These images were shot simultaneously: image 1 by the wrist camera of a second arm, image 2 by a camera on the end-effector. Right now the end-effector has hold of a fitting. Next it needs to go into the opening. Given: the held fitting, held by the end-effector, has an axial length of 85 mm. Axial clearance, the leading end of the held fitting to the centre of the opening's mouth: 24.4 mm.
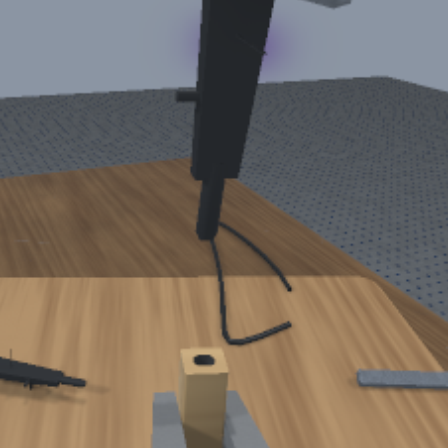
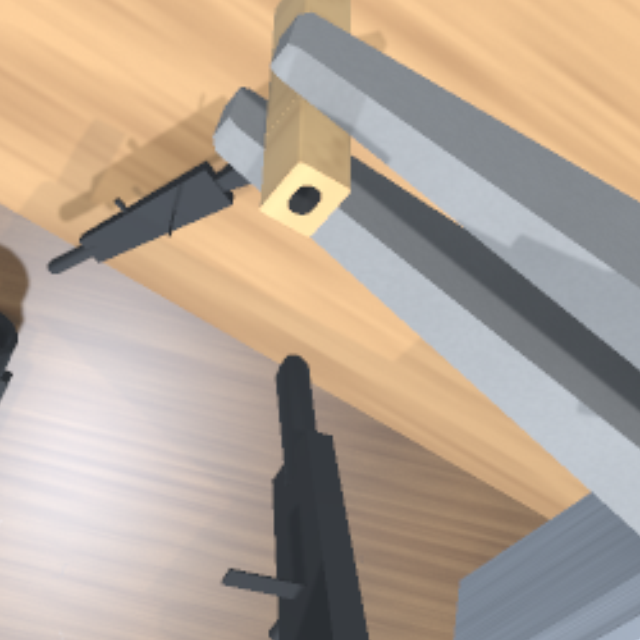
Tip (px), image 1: (205, 237)
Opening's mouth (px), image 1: (204, 360)
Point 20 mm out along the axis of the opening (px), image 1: (211, 260)
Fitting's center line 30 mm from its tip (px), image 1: (228, 75)
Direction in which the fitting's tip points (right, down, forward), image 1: [-0.10, 0.95, 0.31]
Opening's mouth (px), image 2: (304, 200)
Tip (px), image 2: (291, 363)
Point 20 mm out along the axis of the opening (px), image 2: (299, 325)
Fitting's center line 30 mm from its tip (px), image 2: (319, 621)
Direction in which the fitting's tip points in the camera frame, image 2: [0.00, -0.76, 0.64]
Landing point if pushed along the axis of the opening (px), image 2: (298, 207)
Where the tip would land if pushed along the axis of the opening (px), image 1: (197, 360)
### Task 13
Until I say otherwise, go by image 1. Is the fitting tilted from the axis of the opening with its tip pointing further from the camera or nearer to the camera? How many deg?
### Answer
Further, 5.5°
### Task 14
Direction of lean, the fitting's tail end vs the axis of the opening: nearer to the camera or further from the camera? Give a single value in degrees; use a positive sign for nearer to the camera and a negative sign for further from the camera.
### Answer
5.5
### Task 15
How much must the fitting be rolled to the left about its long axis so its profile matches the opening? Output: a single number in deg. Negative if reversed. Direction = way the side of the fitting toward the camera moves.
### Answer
10.3
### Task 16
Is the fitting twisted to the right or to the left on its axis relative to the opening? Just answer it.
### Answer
Right
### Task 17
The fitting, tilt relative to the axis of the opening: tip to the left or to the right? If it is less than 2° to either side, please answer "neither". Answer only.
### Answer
Left
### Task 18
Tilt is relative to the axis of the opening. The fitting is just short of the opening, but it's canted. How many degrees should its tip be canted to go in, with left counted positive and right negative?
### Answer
-3.4°
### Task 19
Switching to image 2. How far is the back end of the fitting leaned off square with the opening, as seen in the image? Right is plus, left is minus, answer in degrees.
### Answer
6.3°
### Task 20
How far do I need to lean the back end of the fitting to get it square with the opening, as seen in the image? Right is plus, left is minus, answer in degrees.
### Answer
-6.3°
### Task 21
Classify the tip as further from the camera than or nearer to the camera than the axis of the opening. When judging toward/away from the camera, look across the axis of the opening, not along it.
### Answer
Further
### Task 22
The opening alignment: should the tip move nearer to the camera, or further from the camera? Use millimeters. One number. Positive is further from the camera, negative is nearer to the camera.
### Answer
-1.0
